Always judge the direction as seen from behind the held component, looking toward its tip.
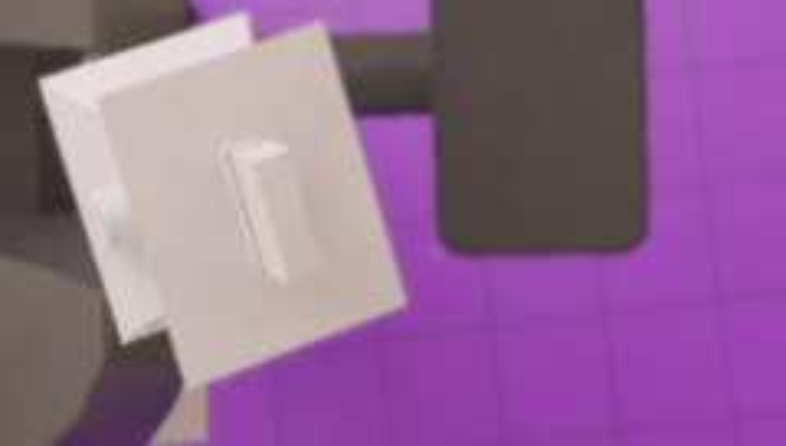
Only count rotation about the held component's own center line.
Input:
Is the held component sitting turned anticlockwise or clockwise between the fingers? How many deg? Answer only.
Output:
16.0° clockwise
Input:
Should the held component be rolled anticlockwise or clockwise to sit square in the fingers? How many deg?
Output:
16.0° anticlockwise
